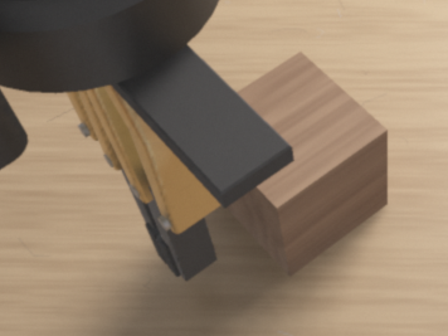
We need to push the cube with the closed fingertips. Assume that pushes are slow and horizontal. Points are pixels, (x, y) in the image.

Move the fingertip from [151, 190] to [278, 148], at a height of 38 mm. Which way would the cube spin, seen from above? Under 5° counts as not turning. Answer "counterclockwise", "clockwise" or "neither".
neither

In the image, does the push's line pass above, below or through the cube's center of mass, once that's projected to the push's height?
Through it

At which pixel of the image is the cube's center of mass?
[295, 164]
